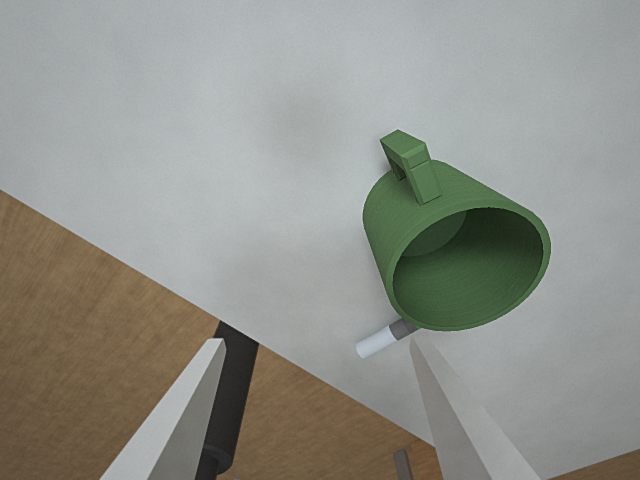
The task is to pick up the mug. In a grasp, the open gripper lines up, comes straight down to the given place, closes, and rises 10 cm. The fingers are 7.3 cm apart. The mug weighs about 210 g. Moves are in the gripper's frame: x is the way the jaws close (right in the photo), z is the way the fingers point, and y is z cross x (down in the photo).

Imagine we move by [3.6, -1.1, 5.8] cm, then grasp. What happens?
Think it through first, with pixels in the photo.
Open fingertips: [316, 244] and [445, 243]
Their height above the table: 6.1 cm
Way in: clear.
The fingers overlap it by 1.9 cm from their tips.
Width at the pads: 0.6 cm
Once gripped, the pads press on it head-on.
Weight: about 210 g
Center of mass: [428, 226], 3.6 cm horizontally from the middle of where it's gripped
The pads can hold that.
Answer: It's held firmly, and lifts cleanly.

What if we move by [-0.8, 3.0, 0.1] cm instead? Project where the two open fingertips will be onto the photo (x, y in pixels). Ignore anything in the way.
[219, 387] and [381, 385]

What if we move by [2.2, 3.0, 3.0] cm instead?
[290, 336] and [424, 335]

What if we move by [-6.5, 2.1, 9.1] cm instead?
[177, 261] and [278, 260]

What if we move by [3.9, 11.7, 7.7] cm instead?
[321, 363] and [406, 362]
